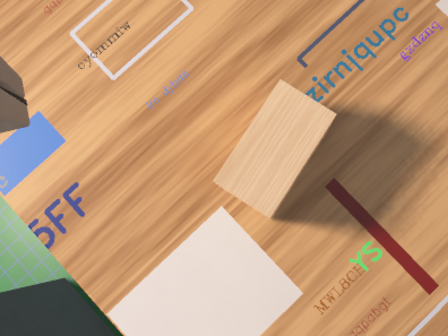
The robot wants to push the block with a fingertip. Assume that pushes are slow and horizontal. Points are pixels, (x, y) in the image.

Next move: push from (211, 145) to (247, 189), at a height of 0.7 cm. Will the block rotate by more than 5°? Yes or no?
Yes
